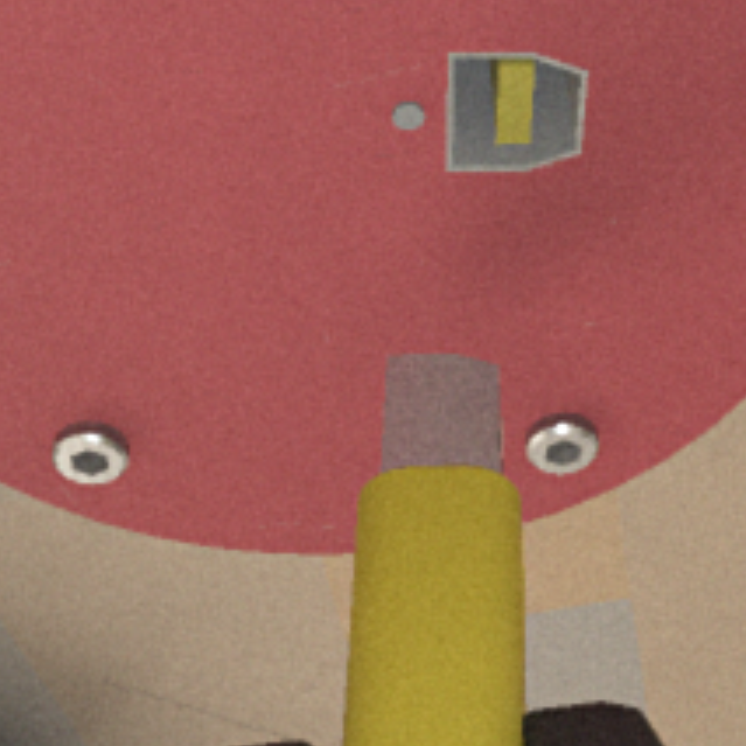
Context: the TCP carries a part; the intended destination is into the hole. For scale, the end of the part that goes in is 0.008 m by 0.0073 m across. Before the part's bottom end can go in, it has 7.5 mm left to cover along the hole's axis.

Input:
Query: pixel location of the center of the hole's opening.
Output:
[515, 113]
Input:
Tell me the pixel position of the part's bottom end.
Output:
[446, 393]
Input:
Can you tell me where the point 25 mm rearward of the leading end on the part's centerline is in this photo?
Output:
[438, 698]
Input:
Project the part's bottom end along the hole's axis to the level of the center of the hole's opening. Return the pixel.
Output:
[442, 314]
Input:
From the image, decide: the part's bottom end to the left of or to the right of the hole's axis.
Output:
left
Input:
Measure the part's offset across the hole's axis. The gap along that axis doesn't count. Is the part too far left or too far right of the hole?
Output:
left
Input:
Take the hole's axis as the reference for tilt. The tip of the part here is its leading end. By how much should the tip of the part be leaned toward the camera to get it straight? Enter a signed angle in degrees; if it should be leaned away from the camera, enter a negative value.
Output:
2°
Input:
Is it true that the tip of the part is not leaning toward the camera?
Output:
Yes
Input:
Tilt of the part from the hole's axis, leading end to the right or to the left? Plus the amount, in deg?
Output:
right, 3 degrees
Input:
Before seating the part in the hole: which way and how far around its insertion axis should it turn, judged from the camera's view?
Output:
clockwise 4°
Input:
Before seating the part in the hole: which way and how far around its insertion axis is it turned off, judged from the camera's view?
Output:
counterclockwise 4°
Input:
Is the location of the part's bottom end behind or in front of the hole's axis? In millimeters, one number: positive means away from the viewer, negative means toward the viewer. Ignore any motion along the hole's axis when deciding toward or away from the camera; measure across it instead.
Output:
17
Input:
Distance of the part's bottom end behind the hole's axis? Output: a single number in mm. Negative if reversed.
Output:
17
